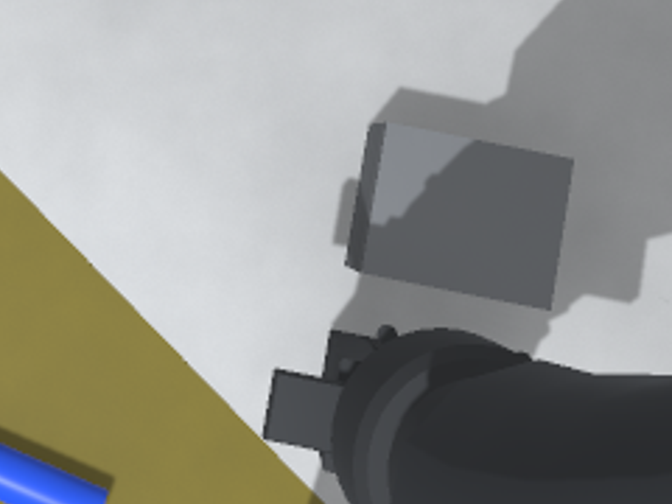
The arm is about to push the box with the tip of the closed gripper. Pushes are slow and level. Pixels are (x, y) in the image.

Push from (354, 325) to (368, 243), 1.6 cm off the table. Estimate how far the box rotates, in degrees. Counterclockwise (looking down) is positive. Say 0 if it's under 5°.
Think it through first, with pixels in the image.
In the image, it goes mostly up.
The center of mass is at (456, 213).
The push's line passes left of the center of mass.
Pushing up, left of the center of mass, turns it clockwise.
Answer: -21
